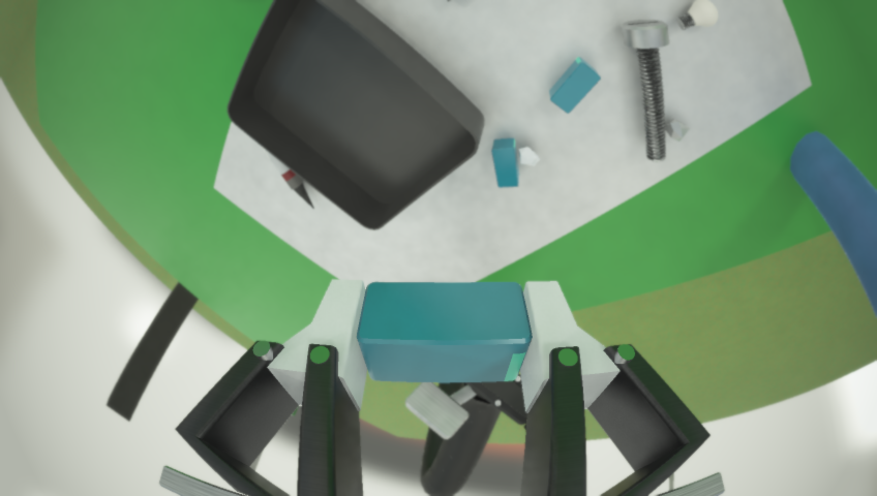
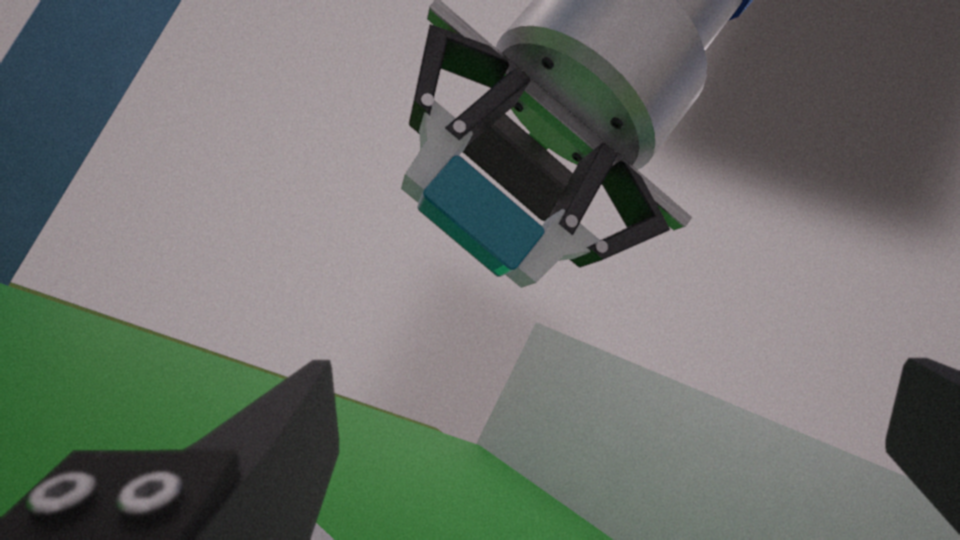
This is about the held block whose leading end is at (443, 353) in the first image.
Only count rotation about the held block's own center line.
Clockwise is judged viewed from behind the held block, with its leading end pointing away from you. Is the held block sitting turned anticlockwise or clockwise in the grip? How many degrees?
Anticlockwise, 0.8°
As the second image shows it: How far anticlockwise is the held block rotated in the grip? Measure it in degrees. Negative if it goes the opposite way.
-0.8
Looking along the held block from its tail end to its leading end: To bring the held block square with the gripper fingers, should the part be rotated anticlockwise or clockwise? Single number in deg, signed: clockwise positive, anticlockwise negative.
0.8
